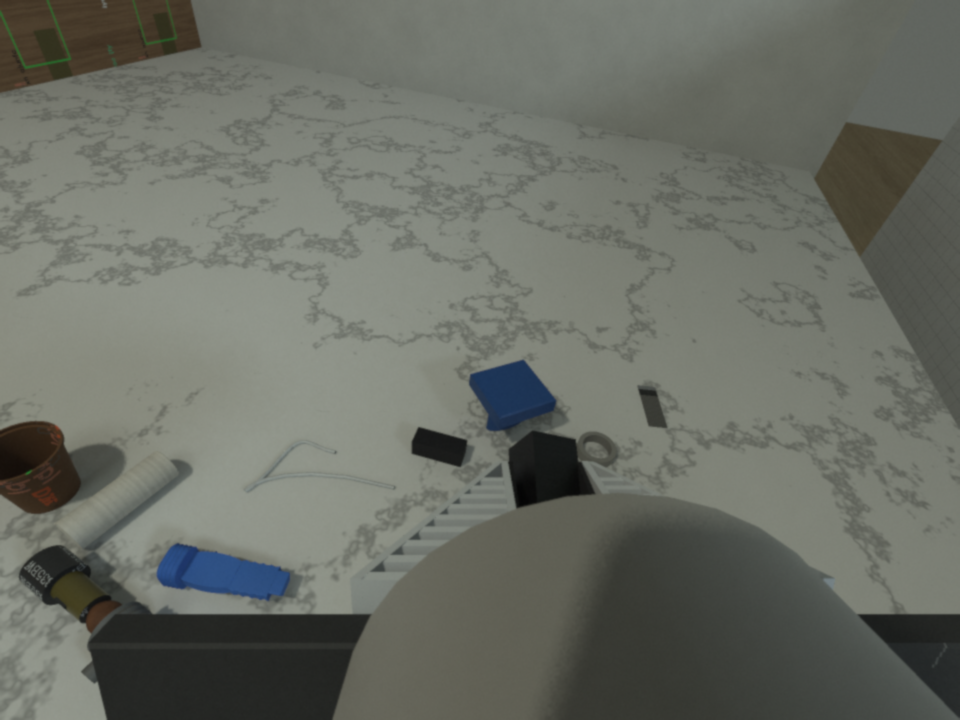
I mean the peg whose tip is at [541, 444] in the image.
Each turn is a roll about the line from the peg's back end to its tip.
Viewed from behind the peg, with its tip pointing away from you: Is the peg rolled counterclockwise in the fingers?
no
